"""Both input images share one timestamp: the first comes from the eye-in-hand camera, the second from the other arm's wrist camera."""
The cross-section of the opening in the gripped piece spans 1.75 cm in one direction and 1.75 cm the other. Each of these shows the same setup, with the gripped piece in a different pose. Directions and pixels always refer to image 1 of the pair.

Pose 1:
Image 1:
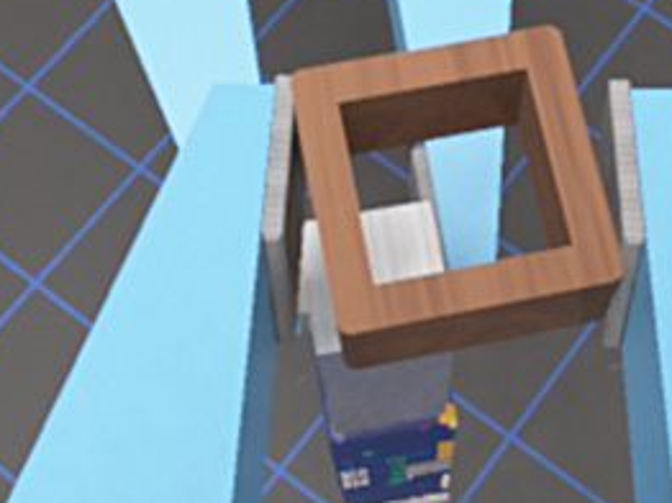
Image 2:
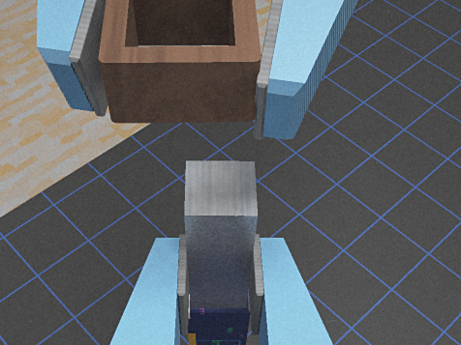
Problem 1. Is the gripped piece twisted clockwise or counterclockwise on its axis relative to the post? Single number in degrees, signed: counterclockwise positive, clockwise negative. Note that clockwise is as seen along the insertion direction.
1

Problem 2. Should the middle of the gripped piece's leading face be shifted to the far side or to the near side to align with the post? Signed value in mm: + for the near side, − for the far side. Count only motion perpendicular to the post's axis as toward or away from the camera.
-3.1
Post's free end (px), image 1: (374, 276)
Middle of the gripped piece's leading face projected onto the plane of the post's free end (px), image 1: (444, 302)
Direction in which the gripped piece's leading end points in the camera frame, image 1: [-0.02, 0.37, 0.93]

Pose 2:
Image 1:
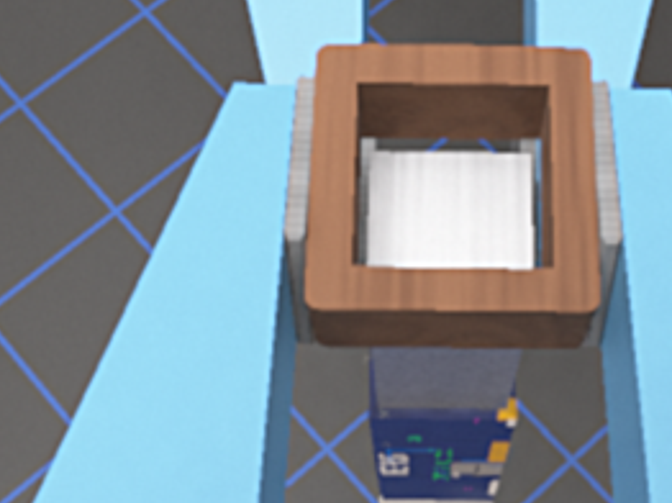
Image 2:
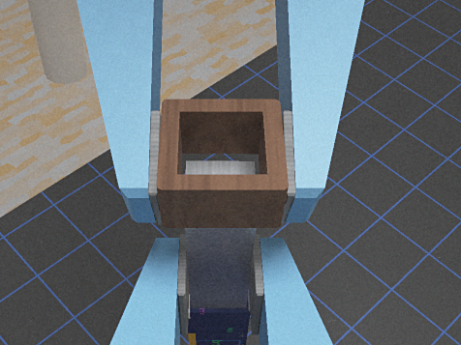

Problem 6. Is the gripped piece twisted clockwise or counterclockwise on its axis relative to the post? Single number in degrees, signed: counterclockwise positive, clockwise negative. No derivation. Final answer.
0

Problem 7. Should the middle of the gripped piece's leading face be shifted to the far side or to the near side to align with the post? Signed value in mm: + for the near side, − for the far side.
0.0
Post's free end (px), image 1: (450, 227)
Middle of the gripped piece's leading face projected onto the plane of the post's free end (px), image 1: (450, 227)
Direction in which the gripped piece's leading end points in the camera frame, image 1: [-0.02, 0.37, 0.93]

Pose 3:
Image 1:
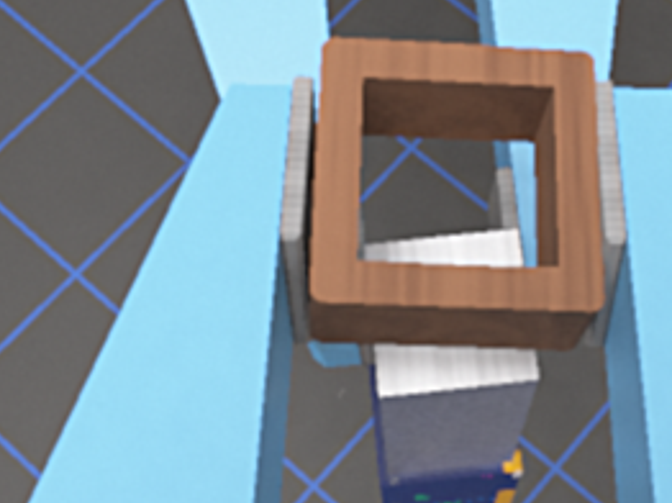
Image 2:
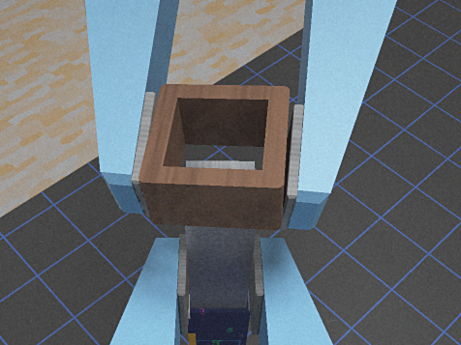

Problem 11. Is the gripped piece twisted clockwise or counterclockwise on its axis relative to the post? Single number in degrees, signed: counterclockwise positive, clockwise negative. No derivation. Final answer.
-7

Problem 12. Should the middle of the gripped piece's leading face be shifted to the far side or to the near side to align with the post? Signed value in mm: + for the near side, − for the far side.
5.8
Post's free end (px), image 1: (450, 311)
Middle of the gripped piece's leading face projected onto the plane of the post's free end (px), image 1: (443, 255)
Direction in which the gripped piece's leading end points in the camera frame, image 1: [-0.10, 0.38, 0.92]

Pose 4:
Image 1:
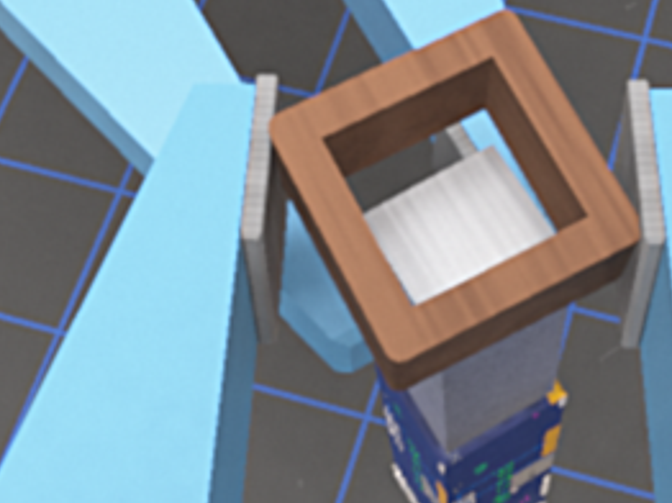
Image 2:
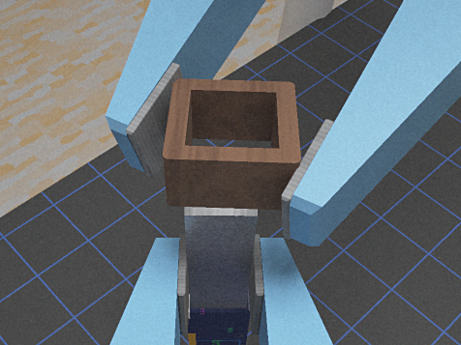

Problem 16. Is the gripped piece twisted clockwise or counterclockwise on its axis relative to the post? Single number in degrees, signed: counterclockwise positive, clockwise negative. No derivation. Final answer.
-3

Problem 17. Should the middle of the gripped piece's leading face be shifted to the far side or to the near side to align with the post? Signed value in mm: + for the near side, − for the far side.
-1.0
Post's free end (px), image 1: (467, 240)
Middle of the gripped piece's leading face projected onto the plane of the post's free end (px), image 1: (450, 249)
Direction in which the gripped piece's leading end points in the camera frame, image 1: [-0.03, 0.34, 0.94]

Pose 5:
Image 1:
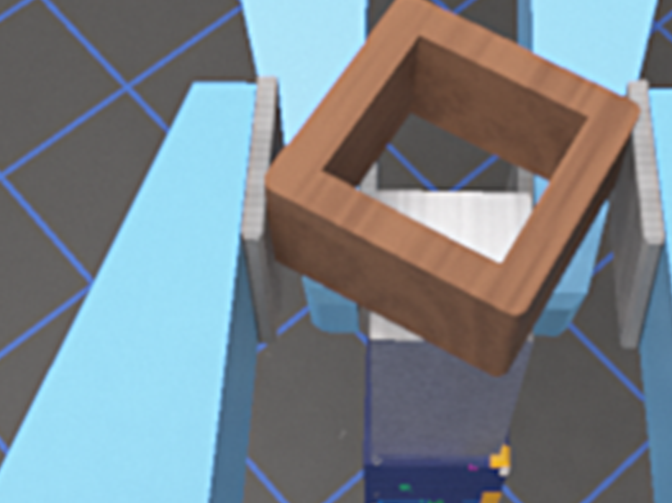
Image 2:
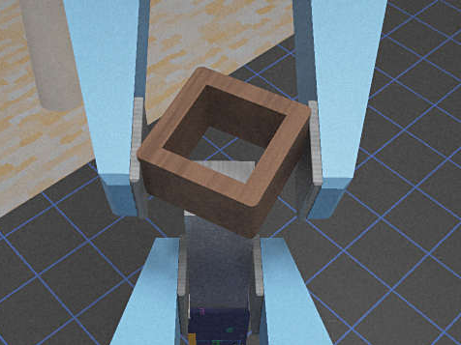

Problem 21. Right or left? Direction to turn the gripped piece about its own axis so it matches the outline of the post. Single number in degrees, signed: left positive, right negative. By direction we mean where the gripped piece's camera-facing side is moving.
-29

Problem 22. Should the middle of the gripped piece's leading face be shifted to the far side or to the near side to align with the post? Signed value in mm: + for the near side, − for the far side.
1.7
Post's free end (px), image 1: (452, 264)
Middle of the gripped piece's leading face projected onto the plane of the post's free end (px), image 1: (442, 247)
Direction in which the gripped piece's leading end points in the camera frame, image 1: [-0.09, 0.53, 0.84]

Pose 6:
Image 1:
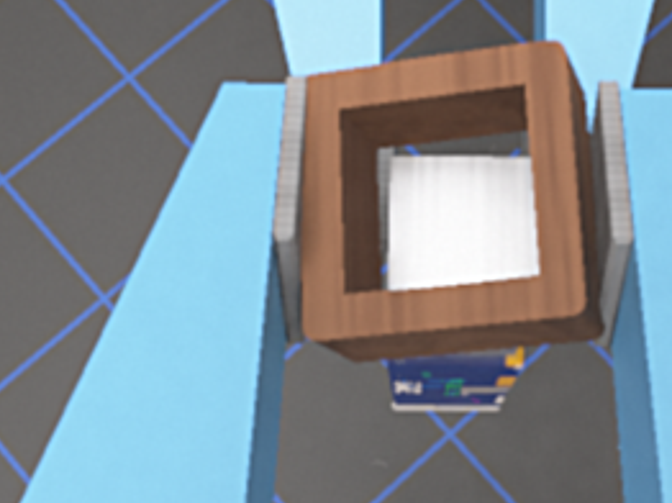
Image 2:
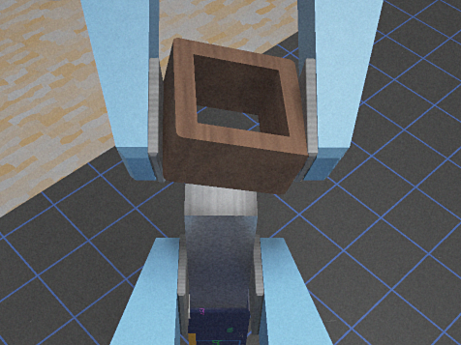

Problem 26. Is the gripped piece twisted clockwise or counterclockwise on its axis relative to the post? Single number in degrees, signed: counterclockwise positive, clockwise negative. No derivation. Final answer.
4

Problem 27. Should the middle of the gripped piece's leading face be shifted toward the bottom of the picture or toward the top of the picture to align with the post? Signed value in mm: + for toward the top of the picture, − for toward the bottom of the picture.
2.2
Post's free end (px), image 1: (464, 229)
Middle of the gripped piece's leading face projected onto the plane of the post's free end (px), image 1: (463, 249)
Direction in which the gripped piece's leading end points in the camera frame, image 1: [0.24, 0.27, 0.93]
